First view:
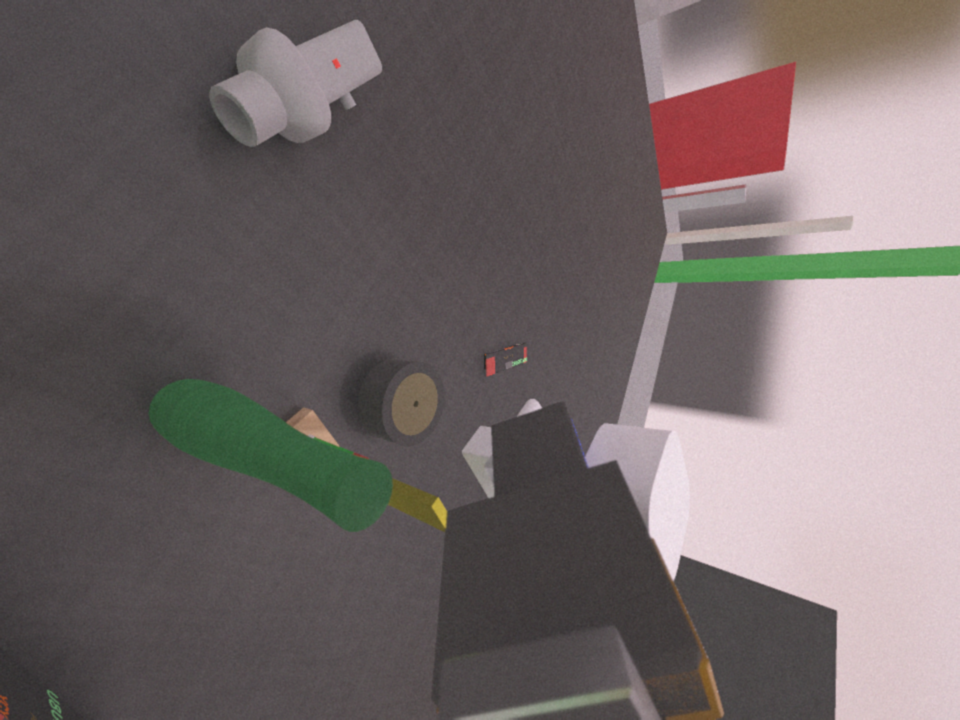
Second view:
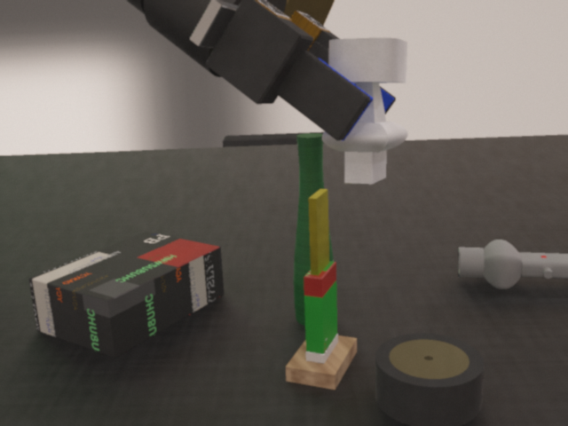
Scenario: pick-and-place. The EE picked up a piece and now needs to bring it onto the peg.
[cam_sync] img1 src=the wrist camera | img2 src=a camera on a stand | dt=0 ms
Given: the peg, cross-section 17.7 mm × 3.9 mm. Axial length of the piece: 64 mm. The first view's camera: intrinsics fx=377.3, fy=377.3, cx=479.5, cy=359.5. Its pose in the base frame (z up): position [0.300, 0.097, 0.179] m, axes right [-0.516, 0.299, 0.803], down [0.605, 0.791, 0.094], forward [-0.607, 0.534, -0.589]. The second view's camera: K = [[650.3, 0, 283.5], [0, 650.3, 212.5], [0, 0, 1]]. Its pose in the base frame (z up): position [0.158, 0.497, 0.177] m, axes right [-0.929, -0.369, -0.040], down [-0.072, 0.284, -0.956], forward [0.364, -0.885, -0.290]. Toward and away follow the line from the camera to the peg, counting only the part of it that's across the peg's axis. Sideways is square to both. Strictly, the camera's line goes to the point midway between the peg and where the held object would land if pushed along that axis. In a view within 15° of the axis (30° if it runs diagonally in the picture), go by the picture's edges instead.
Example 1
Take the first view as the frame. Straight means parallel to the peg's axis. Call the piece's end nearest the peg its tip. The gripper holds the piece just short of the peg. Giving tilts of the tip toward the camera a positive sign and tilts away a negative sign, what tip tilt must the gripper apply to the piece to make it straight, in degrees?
+7°
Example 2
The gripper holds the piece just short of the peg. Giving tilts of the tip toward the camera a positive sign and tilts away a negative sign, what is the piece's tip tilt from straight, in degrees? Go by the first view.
-7°
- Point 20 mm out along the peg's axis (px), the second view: (317, 153)
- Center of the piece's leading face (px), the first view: (485, 463)
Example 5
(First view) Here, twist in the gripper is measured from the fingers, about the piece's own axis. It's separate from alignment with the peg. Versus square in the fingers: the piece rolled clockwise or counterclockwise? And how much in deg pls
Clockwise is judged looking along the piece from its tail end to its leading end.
1° clockwise
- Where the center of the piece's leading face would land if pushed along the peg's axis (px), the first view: (471, 459)
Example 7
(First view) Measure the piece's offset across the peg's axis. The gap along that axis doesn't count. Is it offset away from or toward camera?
Away
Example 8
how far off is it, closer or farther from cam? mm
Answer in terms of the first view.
farther, 4.7 mm
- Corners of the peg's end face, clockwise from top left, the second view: (308, 198), (320, 188), (327, 189), (316, 198)
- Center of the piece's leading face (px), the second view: (365, 180)
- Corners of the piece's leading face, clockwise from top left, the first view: (480, 424), (507, 473), (490, 501), (460, 451)
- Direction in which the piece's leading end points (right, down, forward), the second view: [0.00, 0.98, 0.17]
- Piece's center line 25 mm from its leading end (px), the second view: (366, 127)
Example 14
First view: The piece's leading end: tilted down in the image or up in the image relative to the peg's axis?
Down
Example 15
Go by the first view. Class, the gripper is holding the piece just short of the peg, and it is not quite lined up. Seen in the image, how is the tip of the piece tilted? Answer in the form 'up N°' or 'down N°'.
down 3°
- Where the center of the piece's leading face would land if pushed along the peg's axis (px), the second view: (365, 193)
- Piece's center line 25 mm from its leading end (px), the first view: (543, 476)
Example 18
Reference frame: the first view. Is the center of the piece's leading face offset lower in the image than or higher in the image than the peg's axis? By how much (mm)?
22.3 mm higher
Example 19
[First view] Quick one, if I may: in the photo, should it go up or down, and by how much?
Down, 22.3 mm
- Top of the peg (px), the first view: (443, 516)
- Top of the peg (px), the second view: (318, 193)
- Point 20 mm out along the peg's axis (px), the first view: (489, 537)
